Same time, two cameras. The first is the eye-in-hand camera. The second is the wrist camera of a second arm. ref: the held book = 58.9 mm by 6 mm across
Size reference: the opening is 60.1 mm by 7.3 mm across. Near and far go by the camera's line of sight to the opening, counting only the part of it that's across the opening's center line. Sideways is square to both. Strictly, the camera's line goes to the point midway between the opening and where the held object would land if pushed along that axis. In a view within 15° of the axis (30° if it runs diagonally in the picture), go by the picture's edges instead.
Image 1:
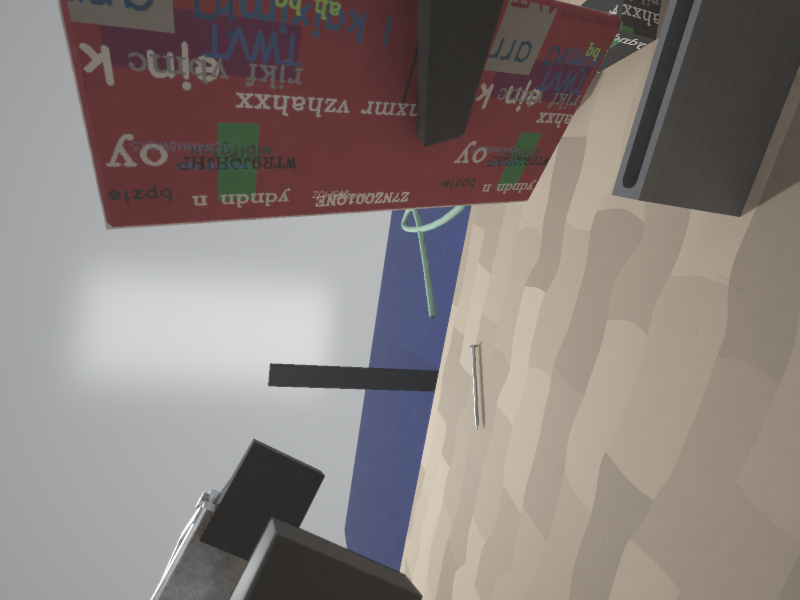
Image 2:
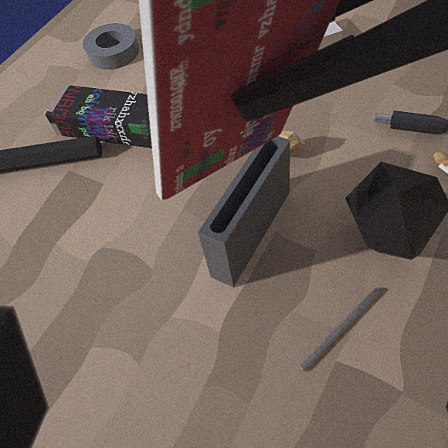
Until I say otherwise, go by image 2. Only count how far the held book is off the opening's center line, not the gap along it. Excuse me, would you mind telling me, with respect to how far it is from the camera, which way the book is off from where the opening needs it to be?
Too near the camera
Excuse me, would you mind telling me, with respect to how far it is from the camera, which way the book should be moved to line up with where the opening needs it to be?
Farther from the camera
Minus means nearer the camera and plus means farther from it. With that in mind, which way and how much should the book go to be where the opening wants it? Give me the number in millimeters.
+9.2 mm
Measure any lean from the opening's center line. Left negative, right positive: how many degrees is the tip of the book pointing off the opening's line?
-10°
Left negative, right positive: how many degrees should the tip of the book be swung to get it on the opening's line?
10°
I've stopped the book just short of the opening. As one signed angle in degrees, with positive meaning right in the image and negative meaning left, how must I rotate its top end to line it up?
-10°
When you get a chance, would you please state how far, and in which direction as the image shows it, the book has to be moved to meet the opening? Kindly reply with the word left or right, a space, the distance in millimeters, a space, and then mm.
right 9.5 mm
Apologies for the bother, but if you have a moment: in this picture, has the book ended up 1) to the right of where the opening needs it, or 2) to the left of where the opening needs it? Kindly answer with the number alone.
2
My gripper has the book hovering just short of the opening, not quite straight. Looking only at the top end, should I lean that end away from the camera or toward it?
Away from the camera.
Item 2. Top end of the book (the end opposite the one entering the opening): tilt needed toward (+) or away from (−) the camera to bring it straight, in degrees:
-17°
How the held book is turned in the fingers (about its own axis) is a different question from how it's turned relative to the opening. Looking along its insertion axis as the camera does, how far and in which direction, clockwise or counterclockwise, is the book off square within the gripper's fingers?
It's 14° counterclockwise off square in the fingers.
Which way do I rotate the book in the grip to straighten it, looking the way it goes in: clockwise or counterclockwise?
clockwise
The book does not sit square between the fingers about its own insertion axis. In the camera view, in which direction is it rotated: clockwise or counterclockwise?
Counterclockwise
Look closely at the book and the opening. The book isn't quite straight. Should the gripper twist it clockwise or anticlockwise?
anticlockwise
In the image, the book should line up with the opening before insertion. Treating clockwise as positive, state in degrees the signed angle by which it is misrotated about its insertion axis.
+26°
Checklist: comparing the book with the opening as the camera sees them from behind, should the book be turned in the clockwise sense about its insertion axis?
No
